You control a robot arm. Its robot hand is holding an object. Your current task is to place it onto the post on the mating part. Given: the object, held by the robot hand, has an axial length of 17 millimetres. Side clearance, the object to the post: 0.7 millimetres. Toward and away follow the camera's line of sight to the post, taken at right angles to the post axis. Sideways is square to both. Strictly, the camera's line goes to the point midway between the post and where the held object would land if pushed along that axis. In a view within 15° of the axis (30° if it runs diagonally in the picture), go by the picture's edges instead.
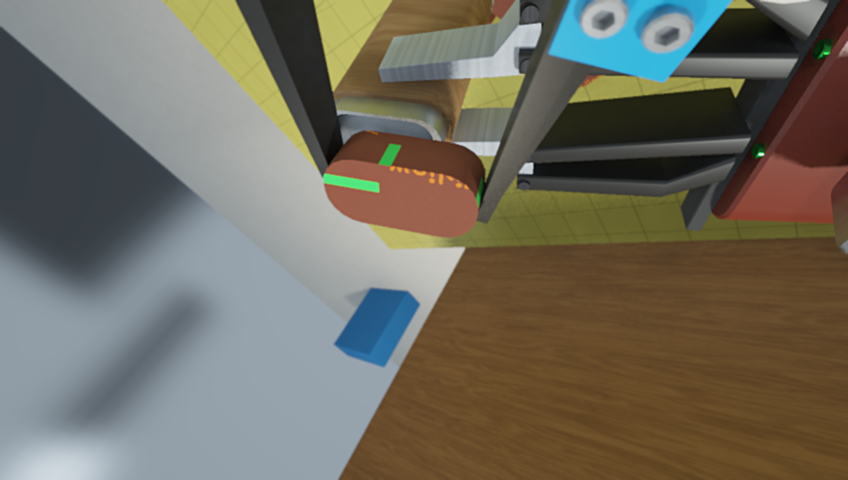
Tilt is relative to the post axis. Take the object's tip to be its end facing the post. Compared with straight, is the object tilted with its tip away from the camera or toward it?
It's tilted with its tip away from the camera.

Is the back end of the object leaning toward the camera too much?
Yes

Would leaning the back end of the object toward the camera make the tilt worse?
Yes

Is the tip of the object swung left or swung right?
It's swung right.

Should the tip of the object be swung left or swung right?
It should be swung left.

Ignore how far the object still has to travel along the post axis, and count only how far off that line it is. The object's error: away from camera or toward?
Toward the camera.

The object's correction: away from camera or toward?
Away from the camera.

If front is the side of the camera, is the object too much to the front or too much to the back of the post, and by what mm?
Too much to the front, 6 mm.

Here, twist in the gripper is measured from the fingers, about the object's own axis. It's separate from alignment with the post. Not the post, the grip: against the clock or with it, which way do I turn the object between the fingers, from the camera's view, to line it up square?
with

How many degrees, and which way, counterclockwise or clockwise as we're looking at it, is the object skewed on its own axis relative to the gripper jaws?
7 degrees counterclockwise

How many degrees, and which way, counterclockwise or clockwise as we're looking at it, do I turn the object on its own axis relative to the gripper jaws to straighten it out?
7 degrees clockwise

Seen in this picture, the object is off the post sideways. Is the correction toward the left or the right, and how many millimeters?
Toward the left, 14 mm

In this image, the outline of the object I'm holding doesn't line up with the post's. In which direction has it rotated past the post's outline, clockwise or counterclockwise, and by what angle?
Clockwise, 2°.

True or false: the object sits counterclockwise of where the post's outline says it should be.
False.
